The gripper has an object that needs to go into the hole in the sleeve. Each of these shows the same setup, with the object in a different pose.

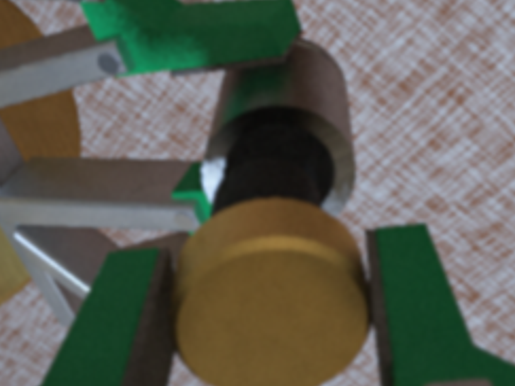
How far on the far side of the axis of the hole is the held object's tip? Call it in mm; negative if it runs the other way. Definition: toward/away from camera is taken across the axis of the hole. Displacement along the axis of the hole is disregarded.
-0.6
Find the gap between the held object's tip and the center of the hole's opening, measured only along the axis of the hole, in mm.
10.2

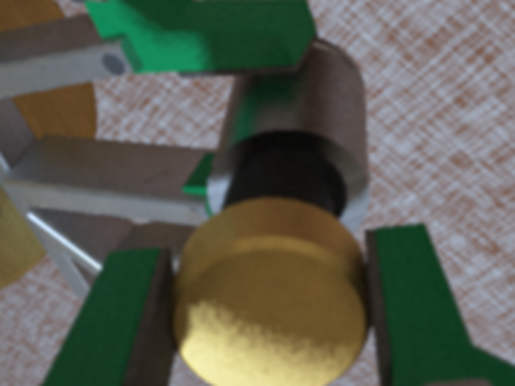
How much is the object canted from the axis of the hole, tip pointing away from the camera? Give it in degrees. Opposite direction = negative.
7
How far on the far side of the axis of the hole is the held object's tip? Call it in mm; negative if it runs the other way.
-0.8
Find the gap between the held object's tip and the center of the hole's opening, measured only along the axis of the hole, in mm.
3.3

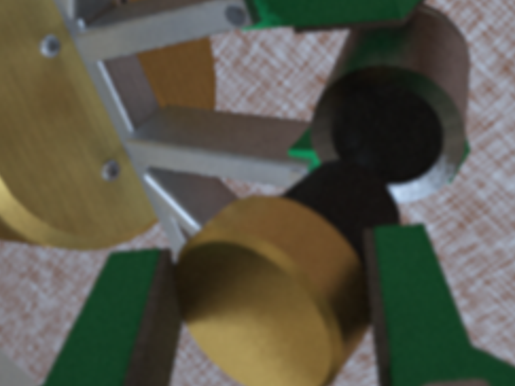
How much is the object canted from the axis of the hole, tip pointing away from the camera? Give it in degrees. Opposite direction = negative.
-5
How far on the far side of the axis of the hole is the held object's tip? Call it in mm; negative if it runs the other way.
5.8
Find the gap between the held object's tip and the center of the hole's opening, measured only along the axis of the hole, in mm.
13.5

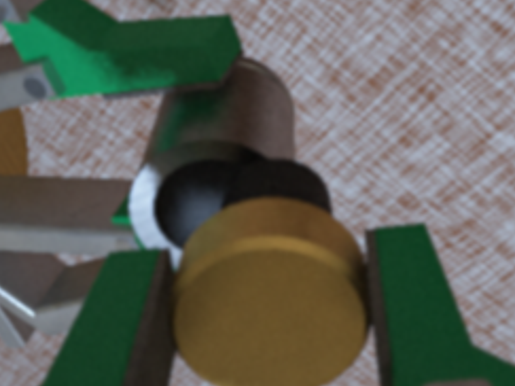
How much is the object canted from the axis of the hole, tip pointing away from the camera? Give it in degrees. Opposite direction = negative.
2
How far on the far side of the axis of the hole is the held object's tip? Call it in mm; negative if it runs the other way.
-2.9
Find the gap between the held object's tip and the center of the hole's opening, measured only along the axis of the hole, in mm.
1.4

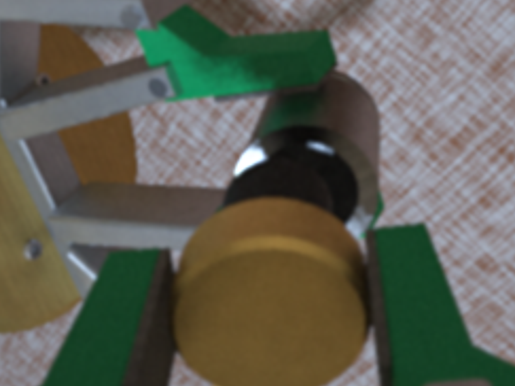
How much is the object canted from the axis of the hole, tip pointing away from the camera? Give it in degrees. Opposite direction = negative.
-4
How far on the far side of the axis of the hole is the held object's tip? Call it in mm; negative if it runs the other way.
-5.3
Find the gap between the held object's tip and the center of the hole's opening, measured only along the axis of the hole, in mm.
16.5

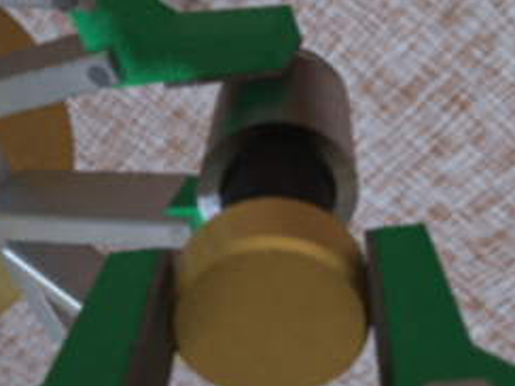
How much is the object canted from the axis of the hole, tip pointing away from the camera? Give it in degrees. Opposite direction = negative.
0
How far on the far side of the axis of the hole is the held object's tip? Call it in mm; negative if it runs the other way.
0.0
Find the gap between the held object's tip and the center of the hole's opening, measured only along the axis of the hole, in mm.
3.1

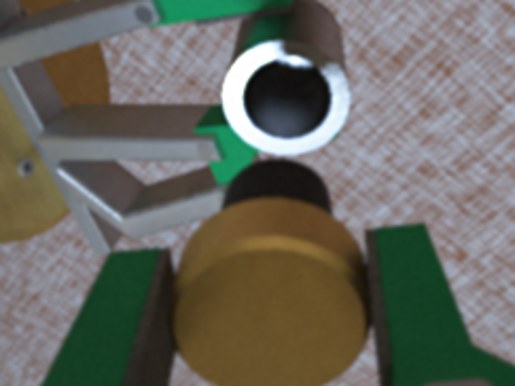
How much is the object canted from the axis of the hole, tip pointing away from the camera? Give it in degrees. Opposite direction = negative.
0
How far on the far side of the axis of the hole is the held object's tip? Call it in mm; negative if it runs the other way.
-2.3
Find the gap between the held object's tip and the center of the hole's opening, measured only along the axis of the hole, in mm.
42.5

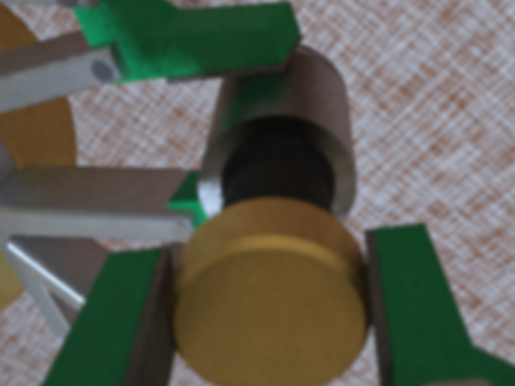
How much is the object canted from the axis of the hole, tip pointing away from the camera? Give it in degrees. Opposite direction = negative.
0
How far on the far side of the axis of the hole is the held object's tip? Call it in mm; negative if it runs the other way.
-0.1
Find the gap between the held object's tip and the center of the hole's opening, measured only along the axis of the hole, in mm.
5.8
